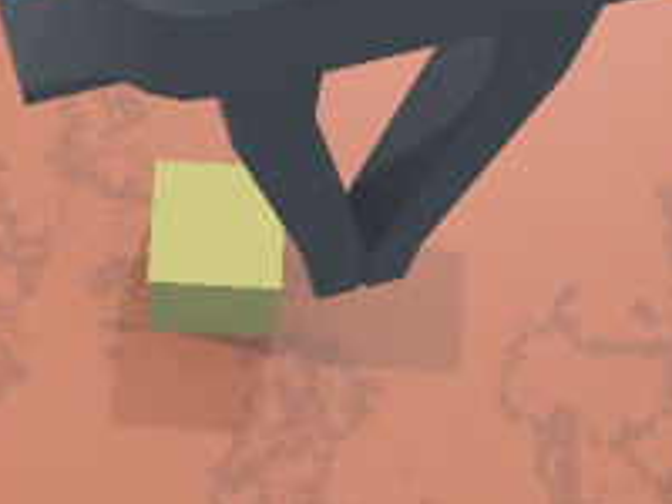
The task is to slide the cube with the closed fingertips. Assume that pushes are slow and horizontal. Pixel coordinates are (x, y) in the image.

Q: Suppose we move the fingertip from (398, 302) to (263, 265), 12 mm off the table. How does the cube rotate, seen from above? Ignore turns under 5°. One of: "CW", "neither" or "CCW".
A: neither
